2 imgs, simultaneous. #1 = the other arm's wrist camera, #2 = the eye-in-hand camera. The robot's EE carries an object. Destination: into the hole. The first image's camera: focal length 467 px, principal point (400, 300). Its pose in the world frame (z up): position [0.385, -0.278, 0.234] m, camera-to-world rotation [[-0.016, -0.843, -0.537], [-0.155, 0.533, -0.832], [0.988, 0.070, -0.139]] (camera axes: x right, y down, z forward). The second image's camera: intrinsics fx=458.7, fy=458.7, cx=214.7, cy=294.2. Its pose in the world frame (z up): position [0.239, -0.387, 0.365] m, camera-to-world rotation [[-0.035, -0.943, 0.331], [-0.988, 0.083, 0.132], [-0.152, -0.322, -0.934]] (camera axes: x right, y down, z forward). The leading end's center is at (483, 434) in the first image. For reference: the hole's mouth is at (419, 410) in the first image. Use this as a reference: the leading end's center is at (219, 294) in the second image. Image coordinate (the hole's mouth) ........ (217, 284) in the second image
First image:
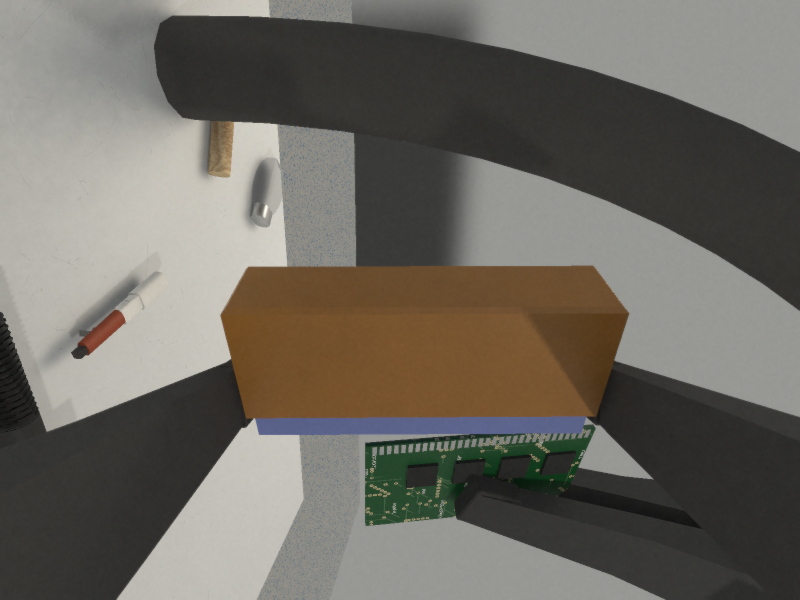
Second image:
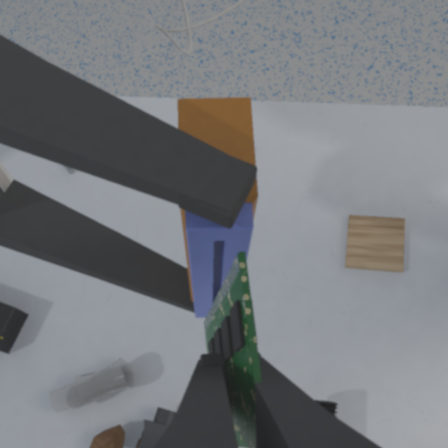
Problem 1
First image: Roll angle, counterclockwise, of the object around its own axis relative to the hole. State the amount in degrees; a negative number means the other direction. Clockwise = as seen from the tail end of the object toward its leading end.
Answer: -7
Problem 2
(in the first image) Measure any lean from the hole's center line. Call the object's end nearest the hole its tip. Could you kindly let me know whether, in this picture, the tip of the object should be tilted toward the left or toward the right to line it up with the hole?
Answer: The tip should be tilted toward the left.
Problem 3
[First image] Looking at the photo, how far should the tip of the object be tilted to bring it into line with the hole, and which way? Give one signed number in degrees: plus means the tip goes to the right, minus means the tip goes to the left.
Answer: -3°
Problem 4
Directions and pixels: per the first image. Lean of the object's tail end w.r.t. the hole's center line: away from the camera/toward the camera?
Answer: away
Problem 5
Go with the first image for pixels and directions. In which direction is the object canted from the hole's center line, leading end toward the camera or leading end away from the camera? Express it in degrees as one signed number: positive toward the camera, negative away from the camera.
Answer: 3
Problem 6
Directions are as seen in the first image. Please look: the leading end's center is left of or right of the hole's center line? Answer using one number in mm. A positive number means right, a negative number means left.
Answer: 18
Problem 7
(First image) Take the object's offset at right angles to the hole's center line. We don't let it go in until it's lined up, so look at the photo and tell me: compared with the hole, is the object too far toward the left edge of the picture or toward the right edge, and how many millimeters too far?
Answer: Toward the right edge, 18 mm
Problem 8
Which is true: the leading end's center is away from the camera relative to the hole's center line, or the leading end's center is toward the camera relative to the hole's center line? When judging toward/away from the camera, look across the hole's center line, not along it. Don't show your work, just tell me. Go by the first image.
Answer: away
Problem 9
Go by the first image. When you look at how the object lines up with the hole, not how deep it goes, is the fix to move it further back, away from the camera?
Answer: No
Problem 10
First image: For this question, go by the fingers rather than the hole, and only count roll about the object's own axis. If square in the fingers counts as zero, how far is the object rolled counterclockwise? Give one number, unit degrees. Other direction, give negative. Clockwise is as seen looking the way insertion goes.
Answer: -7
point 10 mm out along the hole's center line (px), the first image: (418, 436)
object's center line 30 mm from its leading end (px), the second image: (231, 401)
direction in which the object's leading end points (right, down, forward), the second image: [-0.10, -0.96, 0.27]
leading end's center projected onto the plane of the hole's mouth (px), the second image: (218, 263)
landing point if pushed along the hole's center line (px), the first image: (487, 410)
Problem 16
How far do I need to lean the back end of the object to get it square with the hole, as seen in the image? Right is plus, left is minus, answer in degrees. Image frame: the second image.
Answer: -4°
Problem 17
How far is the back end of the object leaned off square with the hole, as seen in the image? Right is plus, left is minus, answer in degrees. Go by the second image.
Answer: 4°
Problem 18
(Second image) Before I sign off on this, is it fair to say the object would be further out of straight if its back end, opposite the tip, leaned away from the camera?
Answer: Yes
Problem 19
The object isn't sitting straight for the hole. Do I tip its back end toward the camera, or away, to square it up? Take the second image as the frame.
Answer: Toward
